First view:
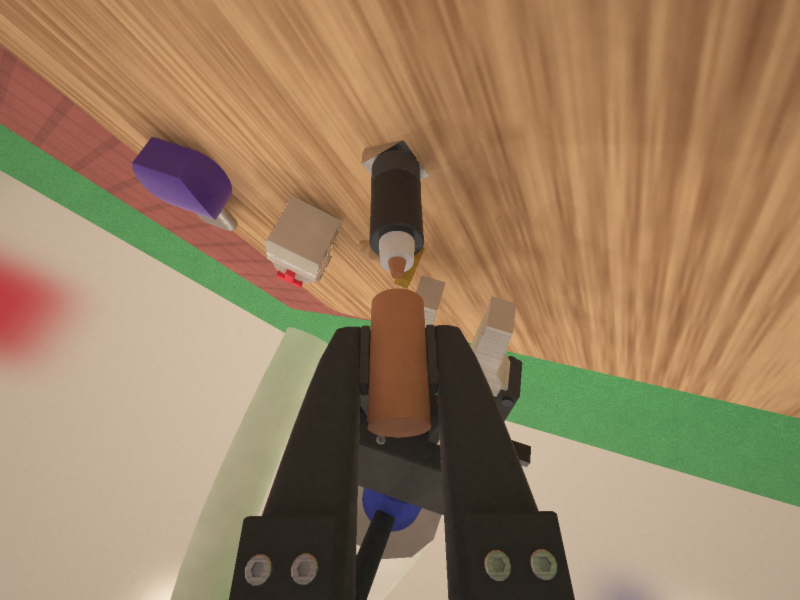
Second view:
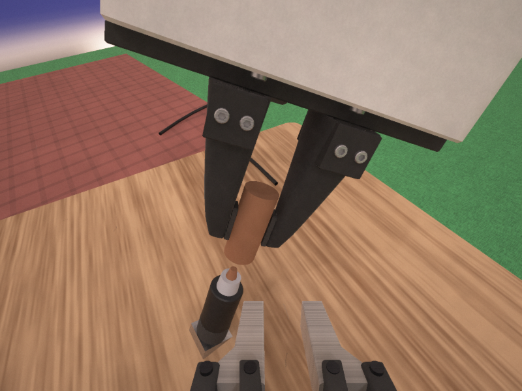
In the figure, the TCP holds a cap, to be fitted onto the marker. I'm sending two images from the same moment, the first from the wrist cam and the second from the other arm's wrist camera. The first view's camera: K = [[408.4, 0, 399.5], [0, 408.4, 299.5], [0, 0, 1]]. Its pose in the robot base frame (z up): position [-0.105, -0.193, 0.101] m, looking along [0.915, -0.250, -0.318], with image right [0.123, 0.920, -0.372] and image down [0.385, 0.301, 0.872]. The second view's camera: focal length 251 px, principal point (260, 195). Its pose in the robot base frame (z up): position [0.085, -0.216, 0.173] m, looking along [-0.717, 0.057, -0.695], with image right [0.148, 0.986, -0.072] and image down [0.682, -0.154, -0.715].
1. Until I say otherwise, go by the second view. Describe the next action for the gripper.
It's lined up and straight, so slide it straight on.
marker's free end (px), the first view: (397, 275)
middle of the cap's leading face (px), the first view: (397, 303)
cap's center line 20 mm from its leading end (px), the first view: (398, 361)
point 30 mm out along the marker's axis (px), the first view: (398, 358)
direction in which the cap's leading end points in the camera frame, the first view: [-0.01, -0.82, 0.58]
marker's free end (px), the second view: (233, 268)
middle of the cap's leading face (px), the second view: (239, 253)
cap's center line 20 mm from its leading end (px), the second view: (250, 222)
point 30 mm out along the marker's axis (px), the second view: (249, 224)
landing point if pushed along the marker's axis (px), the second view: (233, 268)
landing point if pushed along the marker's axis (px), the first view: (397, 275)
